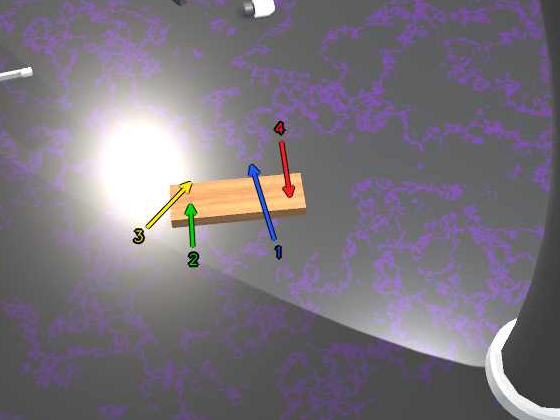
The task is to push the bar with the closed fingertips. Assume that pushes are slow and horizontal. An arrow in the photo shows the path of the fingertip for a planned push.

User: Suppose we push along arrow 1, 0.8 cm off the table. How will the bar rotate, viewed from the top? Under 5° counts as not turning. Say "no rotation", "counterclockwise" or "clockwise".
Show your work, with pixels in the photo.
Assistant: The push goes from [274, 238] to [251, 166].
In the photo, it goes mostly up.
The center of mass is at [237, 200].
The push's line passes right of the center of mass.
Pushing up, right of the center of mass, turns it counterclockwise.
Answer: counterclockwise
